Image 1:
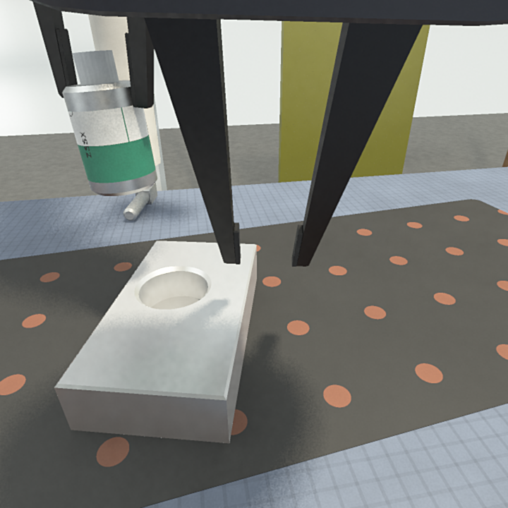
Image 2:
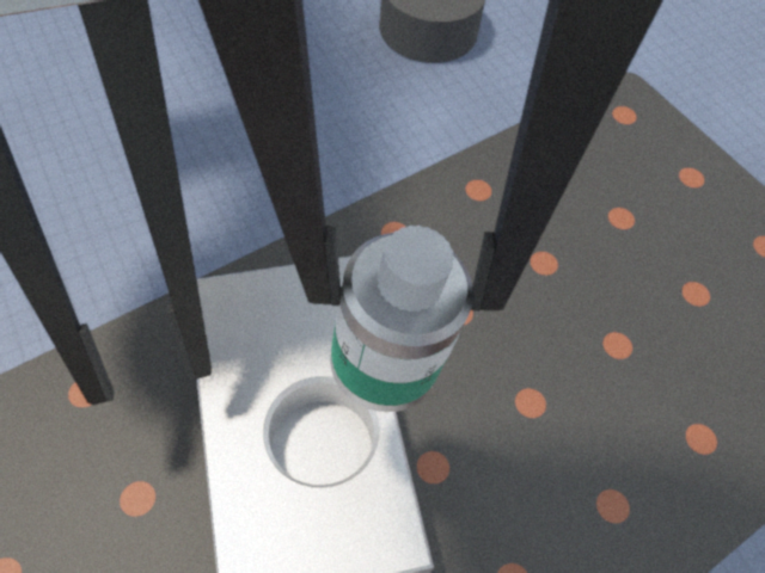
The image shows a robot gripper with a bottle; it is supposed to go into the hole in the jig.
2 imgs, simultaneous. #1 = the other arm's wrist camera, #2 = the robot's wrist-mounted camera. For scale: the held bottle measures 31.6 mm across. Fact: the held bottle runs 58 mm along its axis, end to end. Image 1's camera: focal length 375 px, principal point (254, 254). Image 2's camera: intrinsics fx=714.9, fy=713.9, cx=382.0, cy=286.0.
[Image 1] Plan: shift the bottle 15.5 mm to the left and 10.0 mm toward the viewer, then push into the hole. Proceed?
Not yet. That move goes the wrong way. Swing the bottle's tail end 3 deg to the right and 2 deg toward the viewer, pivoting on its lower end. Shift the bottle 15.5 mm to the right and 10.0 mm toward the viewer. Then guide it straight in.
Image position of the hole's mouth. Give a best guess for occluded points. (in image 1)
(173, 286)
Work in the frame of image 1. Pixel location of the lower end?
(125, 186)
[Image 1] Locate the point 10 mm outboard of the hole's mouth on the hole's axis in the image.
(171, 270)
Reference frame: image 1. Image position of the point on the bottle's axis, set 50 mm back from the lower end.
(97, 73)
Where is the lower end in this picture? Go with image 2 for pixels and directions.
(383, 363)
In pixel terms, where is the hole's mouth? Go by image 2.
(321, 429)
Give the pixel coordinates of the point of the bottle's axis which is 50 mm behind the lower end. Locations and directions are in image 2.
(412, 274)
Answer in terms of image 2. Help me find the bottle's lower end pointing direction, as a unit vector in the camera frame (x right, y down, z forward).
[-0.13, 0.51, 0.85]
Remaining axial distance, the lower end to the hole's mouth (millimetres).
55.7 mm
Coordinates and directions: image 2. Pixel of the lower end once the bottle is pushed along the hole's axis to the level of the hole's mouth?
(372, 428)
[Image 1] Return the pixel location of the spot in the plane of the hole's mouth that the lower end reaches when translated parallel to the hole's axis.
(143, 281)
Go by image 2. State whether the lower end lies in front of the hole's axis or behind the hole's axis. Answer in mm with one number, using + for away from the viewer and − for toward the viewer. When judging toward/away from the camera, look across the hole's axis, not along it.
1.7
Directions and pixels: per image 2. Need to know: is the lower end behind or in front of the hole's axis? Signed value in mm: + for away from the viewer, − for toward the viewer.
1.7
